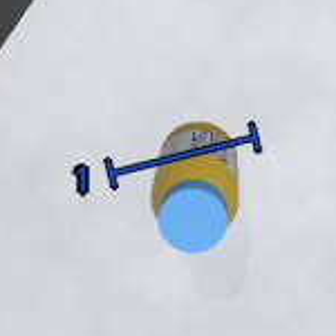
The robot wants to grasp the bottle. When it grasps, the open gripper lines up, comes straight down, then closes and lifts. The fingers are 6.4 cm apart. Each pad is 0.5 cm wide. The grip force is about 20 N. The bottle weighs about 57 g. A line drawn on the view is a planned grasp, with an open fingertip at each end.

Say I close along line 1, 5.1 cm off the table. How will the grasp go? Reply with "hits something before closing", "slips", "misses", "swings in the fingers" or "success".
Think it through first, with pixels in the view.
Open fingertips: (111, 173) and (254, 137)
Way in: clear.
The fingers overlap it by 1.1 cm from their tips.
They meet a corner or a slope.
That's too steep for friction to hold.
Answer: slips
